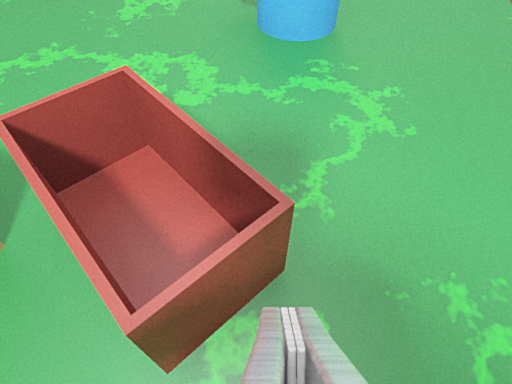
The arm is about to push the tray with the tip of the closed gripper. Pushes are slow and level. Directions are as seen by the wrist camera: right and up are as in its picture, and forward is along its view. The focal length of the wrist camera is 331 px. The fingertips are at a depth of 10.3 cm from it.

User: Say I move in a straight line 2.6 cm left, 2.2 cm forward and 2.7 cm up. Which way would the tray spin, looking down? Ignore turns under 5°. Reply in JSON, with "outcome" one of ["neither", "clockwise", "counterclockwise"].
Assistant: {"outcome": "neither"}
